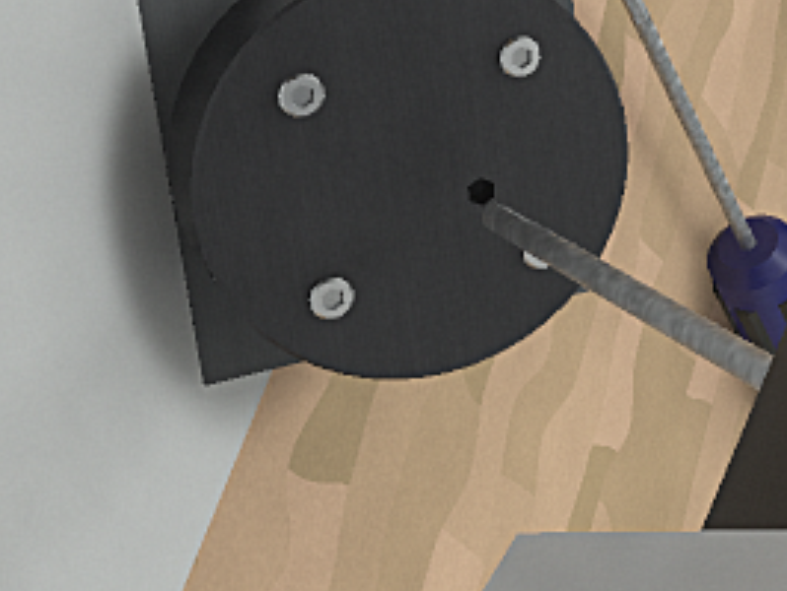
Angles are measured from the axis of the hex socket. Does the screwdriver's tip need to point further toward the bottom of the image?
No

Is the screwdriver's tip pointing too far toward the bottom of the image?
Yes

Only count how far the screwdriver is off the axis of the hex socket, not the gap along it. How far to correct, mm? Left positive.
-2 mm

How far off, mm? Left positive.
2 mm

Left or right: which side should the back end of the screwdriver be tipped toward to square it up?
Left

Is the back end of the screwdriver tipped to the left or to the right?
right
